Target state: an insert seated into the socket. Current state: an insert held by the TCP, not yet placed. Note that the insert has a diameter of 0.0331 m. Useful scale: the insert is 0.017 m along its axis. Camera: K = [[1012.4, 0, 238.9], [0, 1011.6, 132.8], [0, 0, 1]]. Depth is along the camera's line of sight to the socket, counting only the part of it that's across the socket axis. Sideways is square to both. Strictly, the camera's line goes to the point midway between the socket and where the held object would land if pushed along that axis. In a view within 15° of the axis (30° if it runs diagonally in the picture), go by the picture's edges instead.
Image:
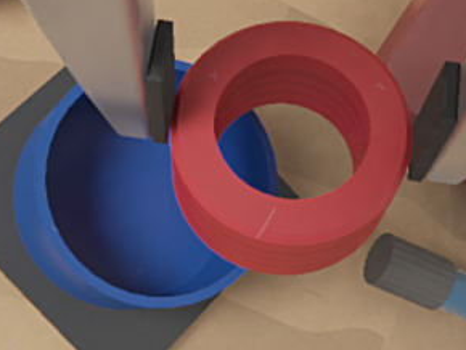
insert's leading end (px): x=282, y=168
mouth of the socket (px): x=161, y=179
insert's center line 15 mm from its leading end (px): x=291, y=130
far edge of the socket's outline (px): x=260, y=139
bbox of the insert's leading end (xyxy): [173, 70, 391, 274]
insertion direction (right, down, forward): [-0.35, 0.18, 0.92]
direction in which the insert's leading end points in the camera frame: [-0.04, 0.38, 0.92]
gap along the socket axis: 13.2 mm
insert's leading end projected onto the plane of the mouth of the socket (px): x=250, y=179
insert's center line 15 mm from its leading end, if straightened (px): x=325, y=152

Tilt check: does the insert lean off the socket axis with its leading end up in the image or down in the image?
down

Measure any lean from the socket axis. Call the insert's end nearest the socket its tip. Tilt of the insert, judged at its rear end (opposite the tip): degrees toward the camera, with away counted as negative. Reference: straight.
12°

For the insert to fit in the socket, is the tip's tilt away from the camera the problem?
Yes

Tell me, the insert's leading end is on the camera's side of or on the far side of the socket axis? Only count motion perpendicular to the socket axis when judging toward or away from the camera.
far side

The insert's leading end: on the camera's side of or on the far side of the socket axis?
far side

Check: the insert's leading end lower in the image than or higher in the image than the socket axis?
lower

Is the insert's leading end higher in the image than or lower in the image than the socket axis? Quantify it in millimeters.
lower, 5.5 mm
